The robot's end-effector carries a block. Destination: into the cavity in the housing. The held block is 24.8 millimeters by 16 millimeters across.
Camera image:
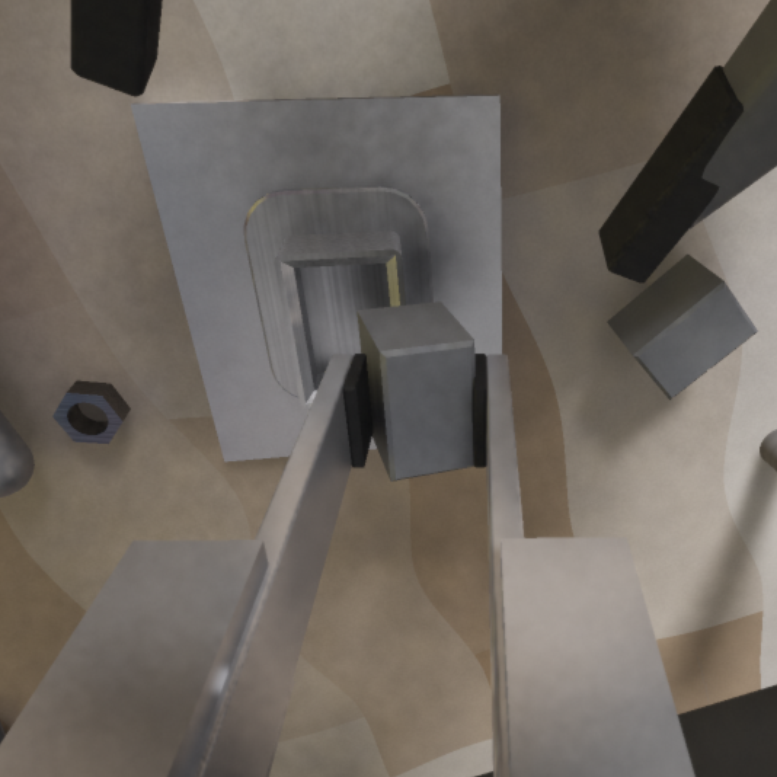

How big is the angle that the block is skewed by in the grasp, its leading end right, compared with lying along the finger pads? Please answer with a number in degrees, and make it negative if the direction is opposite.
-18

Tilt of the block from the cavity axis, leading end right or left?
Left

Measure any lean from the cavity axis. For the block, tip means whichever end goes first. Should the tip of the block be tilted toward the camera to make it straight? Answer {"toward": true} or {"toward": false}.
{"toward": true}

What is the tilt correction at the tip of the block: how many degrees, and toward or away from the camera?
2° toward the camera

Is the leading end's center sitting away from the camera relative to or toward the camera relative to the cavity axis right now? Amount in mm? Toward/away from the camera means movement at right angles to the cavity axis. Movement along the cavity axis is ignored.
2 mm away

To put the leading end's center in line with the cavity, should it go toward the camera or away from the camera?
Toward

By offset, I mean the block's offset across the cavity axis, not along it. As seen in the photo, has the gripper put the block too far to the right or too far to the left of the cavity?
It has put it too far to the right.

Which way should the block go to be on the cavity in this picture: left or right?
left

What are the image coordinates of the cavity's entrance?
[348, 333]

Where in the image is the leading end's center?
[402, 365]

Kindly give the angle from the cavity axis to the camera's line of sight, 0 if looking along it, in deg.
22

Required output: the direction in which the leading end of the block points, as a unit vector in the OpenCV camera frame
[-0.34, -0.49, 0.80]

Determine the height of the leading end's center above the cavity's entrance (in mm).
12

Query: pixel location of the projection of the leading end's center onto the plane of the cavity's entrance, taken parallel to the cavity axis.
[401, 342]

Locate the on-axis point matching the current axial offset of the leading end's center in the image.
[346, 355]

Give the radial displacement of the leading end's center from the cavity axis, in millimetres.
11
